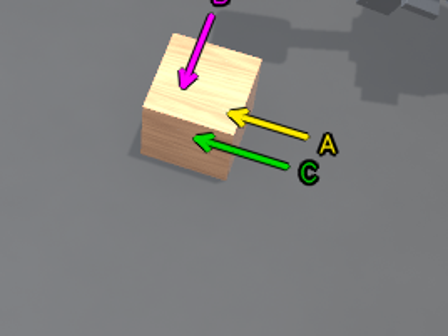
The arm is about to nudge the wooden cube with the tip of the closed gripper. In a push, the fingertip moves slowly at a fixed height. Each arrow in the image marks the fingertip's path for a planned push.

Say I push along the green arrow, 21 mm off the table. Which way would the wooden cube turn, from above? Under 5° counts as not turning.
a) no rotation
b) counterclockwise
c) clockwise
c
